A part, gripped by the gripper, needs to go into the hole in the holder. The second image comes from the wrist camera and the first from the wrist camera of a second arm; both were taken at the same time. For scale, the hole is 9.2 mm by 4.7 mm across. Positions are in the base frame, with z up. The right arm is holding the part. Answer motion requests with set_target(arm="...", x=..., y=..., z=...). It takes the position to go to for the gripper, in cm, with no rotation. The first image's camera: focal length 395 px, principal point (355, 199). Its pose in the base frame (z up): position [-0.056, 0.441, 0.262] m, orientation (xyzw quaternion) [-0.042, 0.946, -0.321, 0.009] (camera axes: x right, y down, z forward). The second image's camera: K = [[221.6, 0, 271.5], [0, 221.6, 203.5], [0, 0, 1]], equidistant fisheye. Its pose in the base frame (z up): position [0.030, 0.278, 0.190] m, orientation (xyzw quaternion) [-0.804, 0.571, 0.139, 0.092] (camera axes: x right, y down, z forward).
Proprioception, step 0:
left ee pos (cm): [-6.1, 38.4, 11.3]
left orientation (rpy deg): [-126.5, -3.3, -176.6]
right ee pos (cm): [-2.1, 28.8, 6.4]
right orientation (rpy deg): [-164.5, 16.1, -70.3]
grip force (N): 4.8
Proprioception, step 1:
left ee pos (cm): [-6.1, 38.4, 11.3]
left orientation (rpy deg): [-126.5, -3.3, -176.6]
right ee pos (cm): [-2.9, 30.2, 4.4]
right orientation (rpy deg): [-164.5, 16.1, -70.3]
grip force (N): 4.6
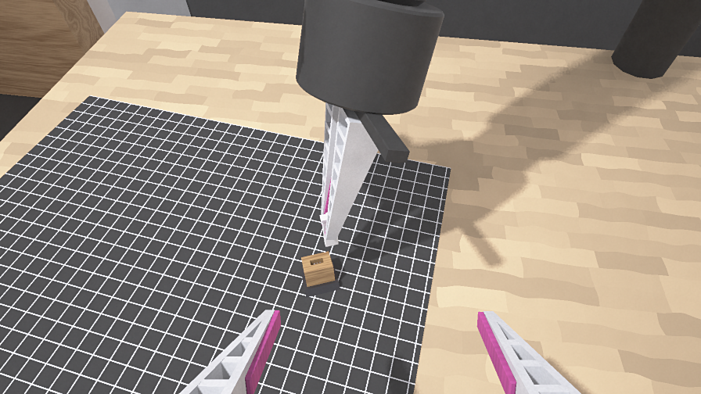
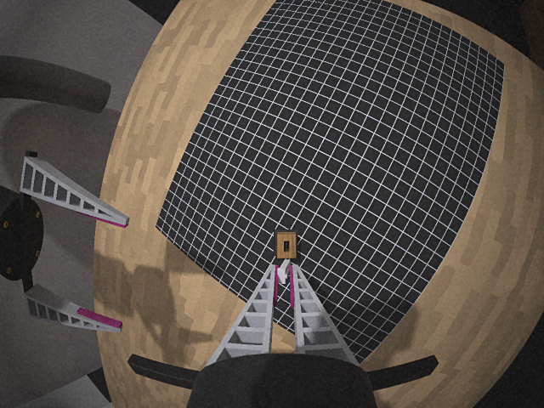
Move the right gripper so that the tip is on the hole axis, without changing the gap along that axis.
set_target(arm="right", x=-1.8, y=30.7, z=4.4)
